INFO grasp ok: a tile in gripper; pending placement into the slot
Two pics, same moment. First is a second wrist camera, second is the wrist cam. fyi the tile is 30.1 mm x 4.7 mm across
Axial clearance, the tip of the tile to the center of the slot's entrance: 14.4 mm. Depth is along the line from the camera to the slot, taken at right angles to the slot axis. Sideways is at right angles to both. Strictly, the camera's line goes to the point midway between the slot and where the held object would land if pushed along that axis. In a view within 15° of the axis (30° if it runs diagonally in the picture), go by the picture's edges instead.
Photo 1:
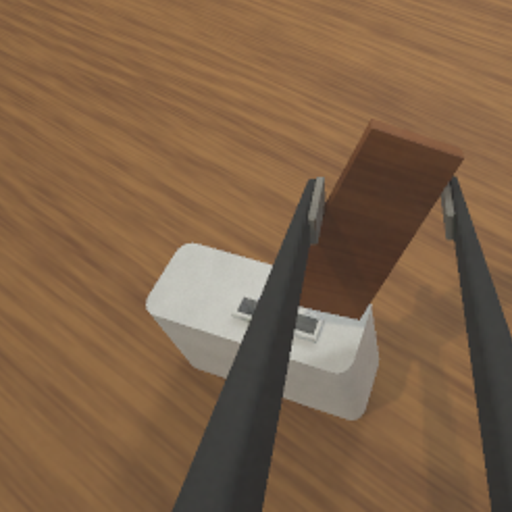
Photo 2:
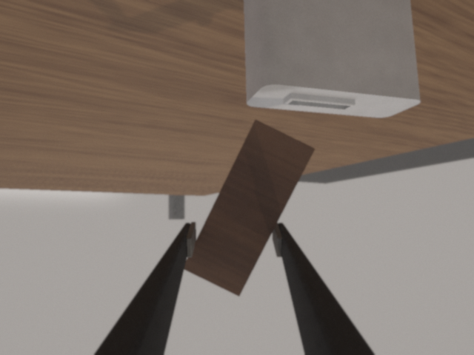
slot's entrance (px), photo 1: [277, 315]
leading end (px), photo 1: [319, 305]
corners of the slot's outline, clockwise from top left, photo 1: [243, 296], [319, 319], [313, 335], [236, 311]
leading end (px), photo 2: [284, 134]
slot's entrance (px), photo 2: [319, 105]
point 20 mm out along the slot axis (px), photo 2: [322, 146]
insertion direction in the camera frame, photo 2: [-0.02, -0.99, 0.15]
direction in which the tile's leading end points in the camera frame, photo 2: [0.44, -0.89, -0.11]
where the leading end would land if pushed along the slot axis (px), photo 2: [283, 103]
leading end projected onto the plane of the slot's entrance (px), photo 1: [324, 321]

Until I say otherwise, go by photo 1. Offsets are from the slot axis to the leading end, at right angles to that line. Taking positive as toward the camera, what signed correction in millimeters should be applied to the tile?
-10.4 mm

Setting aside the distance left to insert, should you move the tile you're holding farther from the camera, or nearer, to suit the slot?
Farther

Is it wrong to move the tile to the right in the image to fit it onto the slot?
Yes

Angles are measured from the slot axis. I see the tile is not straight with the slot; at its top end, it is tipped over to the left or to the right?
It is tipped to the right.

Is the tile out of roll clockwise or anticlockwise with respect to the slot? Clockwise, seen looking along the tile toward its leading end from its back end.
anticlockwise

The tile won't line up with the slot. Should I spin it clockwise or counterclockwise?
Spin it 18° clockwise.

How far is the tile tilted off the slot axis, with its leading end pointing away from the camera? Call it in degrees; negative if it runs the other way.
-1

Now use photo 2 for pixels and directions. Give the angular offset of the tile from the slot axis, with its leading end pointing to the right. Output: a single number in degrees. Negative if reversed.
+30
